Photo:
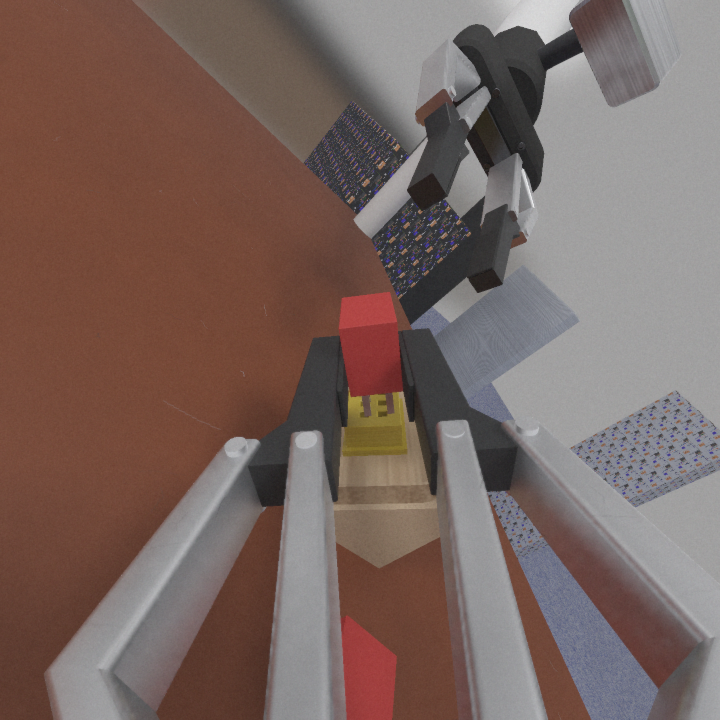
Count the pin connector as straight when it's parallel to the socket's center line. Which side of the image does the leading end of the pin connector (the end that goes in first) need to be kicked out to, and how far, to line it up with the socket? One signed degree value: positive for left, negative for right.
2°
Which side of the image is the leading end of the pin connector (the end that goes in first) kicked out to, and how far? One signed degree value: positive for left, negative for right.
-2°
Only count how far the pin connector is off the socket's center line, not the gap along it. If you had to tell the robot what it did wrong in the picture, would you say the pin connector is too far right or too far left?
I'd say it's too far right.
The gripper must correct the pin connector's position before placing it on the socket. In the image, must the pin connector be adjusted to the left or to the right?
To the left
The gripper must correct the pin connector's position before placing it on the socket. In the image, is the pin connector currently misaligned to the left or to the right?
To the right
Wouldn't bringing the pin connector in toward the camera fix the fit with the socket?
No
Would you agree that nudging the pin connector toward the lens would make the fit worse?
Yes
